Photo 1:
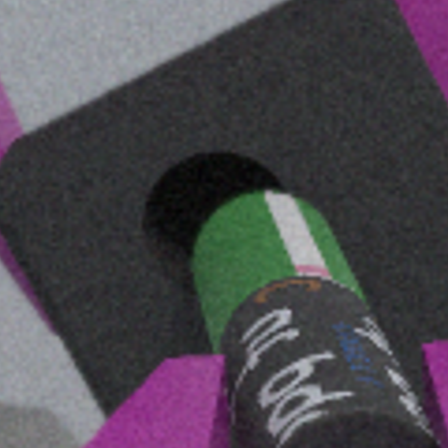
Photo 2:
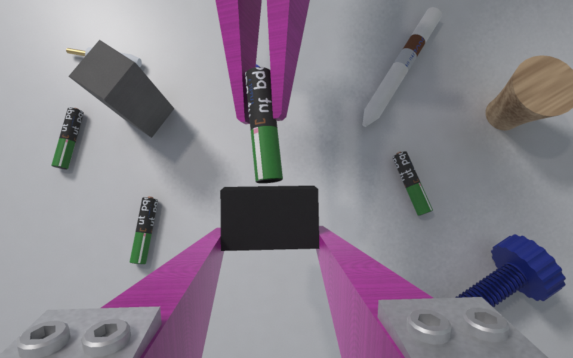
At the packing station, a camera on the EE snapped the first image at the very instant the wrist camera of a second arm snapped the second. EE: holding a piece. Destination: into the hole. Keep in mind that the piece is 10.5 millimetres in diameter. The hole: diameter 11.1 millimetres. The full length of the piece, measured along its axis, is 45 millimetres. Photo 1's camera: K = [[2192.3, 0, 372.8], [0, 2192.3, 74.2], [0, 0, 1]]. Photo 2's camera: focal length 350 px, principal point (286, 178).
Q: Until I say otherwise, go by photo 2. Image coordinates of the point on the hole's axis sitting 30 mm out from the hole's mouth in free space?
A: (273, 106)

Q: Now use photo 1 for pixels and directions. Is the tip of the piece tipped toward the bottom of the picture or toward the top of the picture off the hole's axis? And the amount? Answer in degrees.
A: 3° up

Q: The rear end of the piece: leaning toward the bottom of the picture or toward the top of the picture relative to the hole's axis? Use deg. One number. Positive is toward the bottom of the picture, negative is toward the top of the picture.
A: 3

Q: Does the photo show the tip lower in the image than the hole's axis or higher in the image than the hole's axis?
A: Lower

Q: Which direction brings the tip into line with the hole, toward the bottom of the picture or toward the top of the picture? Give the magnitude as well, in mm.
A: 2.1 mm up

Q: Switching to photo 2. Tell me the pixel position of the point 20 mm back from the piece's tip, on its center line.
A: (264, 130)

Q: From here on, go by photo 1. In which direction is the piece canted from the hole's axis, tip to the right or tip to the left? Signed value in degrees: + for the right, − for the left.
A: -7

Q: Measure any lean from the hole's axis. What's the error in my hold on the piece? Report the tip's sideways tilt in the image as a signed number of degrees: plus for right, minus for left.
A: -7°

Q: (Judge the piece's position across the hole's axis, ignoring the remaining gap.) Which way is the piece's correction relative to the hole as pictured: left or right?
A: Left

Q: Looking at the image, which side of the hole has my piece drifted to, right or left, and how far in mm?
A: Right, 3.4 mm

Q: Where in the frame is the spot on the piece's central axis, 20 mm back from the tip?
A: (299, 352)

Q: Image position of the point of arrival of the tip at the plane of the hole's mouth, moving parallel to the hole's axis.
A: (264, 253)

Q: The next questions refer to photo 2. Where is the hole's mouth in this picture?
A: (275, 186)

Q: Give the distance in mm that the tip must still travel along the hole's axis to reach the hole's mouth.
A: 2.2 mm

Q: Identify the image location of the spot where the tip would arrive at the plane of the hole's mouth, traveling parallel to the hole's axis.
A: (269, 187)

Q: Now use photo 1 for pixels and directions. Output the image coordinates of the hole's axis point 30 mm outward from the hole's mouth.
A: (202, 342)

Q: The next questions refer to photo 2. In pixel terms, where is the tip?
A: (269, 181)

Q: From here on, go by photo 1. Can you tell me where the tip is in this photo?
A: (264, 260)

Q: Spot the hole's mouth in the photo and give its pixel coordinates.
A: (218, 225)
